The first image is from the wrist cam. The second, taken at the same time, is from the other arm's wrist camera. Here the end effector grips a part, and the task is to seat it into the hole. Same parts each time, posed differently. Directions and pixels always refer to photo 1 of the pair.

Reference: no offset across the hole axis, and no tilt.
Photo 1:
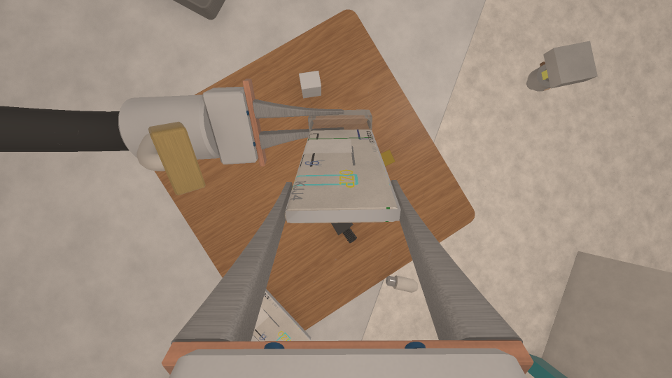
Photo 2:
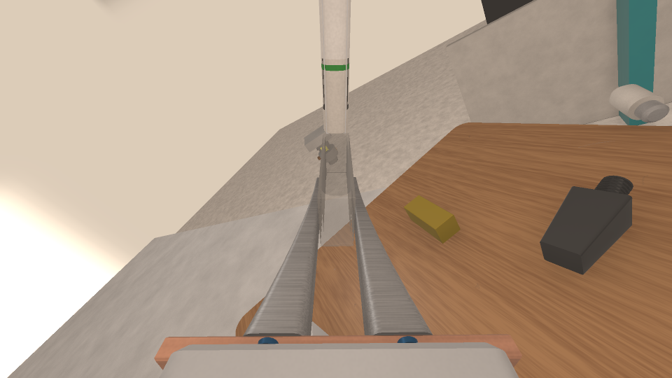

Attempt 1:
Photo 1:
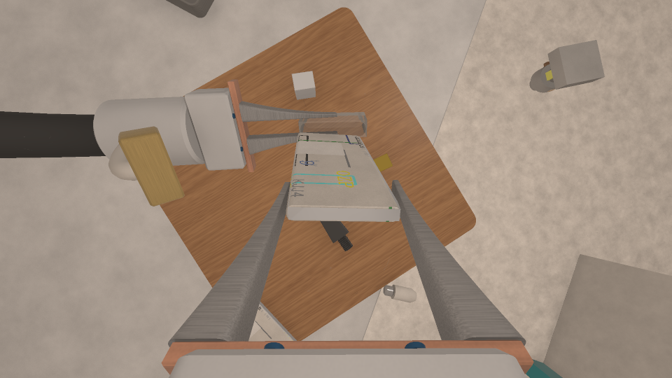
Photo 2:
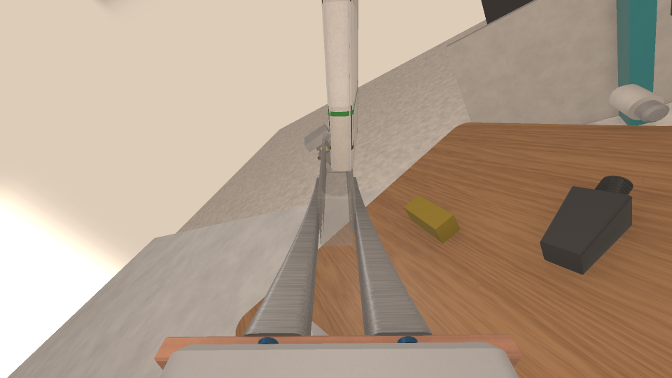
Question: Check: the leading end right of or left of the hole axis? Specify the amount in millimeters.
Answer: 3.3 mm left

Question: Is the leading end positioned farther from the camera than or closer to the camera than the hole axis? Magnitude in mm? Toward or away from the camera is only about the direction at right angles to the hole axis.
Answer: 5.9 mm farther

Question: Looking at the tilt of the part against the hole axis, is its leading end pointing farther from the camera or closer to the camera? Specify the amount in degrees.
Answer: 3° farther

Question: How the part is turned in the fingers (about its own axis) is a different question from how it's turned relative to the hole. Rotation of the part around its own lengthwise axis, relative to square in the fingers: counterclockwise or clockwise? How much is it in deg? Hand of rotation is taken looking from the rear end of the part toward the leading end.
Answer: 6° clockwise

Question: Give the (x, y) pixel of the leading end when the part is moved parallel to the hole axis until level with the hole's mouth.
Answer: (329, 135)

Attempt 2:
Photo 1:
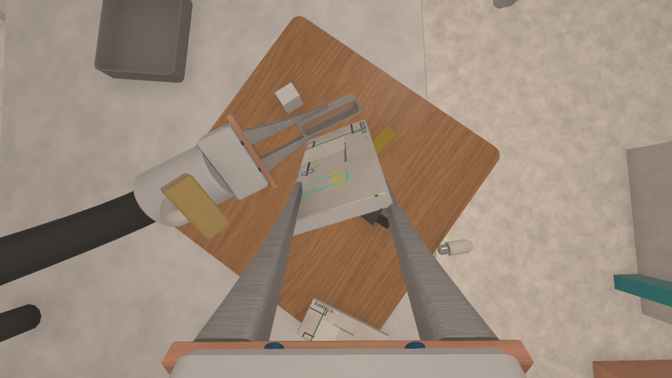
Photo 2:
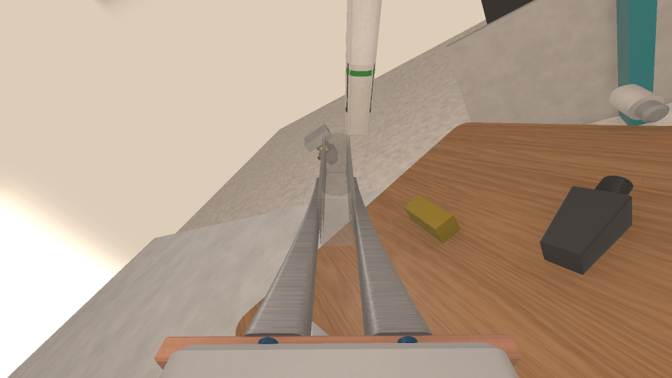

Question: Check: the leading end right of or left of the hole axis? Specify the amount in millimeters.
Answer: 3.3 mm right

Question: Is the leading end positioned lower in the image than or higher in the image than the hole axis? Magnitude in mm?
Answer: 8.8 mm lower

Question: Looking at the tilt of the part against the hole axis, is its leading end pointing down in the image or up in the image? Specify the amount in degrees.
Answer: 3° up

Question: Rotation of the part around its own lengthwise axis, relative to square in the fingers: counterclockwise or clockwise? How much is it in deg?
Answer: 20° counterclockwise

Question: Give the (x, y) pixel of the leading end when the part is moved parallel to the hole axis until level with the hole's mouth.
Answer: (333, 126)

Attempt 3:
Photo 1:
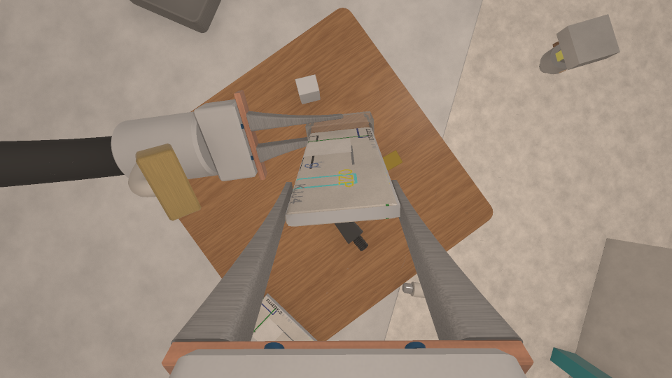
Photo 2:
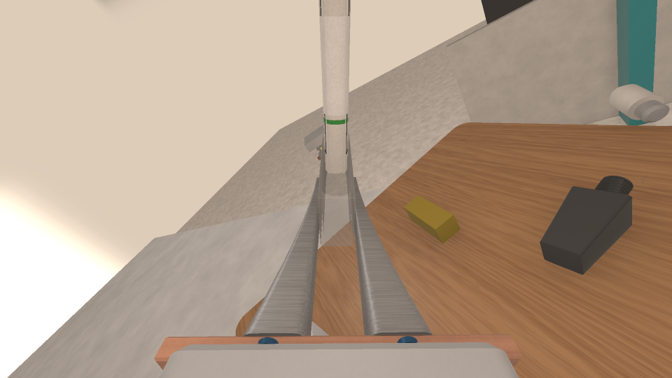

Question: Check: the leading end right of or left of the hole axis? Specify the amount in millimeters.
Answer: 0.2 mm right

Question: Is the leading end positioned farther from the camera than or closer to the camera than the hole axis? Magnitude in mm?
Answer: 0.0 mm

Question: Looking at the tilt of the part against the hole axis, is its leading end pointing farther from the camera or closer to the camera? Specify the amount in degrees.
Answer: 0°

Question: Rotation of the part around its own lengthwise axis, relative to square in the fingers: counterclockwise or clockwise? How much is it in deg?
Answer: 5° counterclockwise

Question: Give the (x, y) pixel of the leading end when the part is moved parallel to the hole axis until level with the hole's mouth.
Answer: (340, 131)
